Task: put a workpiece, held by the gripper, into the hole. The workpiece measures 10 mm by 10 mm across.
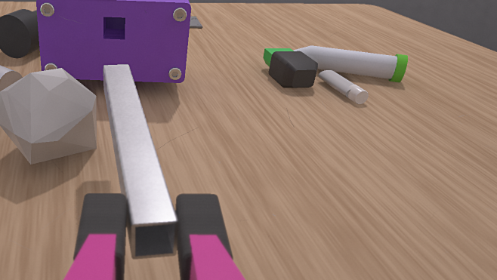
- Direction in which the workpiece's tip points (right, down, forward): [-0.13, -0.54, 0.83]

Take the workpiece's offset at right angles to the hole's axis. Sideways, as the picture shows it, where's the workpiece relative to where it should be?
Too far right

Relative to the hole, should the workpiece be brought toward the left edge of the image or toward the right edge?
It should be brought toward the left edge.

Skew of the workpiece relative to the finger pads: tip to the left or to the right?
Left

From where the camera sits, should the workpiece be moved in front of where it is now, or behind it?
in front

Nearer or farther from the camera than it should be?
farther

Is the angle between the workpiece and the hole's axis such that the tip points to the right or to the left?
Left

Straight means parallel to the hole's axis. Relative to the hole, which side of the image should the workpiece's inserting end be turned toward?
Right
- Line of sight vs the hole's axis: 15 deg
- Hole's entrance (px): (114, 28)
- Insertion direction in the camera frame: [0.00, -0.52, 0.85]
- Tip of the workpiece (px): (116, 77)
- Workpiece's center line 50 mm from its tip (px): (131, 140)
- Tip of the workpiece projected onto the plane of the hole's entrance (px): (122, 32)
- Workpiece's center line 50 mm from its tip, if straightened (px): (108, 137)
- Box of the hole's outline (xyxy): [103, 16, 125, 39]
